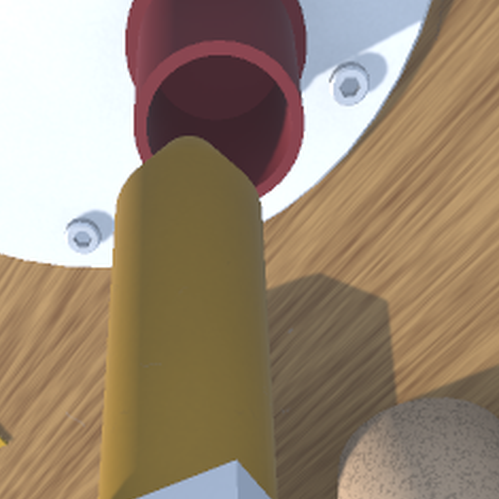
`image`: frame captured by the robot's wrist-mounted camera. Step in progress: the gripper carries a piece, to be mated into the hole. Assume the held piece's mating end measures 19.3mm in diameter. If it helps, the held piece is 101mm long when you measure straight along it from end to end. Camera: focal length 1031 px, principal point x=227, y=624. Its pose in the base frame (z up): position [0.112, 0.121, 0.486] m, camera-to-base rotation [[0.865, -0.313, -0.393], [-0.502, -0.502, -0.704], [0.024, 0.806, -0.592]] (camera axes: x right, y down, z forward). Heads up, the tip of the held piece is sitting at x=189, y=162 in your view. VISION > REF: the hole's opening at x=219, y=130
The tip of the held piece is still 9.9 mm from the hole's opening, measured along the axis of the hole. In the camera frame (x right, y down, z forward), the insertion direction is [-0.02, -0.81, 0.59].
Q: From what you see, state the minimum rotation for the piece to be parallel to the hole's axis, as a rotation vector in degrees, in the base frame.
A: [-4, 3, 0]
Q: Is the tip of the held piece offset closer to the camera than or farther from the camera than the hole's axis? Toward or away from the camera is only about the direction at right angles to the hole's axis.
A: Closer
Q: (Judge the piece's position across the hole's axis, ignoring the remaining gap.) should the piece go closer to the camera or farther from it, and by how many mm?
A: farther from the camera, 0.7 mm
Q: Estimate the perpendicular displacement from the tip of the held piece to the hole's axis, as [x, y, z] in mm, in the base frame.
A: [3.3, -2.8, 0.0]
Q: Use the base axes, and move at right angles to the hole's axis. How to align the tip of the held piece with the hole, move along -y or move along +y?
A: -y
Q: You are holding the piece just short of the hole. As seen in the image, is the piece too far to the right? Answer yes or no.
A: No
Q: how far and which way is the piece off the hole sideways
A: 4.3 mm left
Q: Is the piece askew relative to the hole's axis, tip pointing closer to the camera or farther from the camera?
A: Closer
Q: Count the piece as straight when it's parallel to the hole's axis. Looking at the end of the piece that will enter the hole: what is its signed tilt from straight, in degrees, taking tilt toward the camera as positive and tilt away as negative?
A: 5°
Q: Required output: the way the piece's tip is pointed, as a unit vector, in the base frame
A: [0.05, 0.08, -1.00]
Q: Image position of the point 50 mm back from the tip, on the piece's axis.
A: x=188, y=441
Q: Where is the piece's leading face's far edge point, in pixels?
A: x=190, y=188
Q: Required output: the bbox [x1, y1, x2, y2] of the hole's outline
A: [146, 55, 291, 196]
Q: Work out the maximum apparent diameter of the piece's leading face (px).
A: 58 px
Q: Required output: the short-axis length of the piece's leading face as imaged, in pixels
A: 52 px
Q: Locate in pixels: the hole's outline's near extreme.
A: x=218, y=54
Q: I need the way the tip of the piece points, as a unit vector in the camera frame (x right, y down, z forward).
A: [-0.02, -0.86, 0.52]
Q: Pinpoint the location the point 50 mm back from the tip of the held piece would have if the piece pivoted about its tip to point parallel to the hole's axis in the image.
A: x=190, y=412
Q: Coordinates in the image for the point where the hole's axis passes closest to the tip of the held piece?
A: x=220, y=167
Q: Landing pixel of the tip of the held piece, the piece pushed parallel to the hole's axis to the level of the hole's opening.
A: x=189, y=125
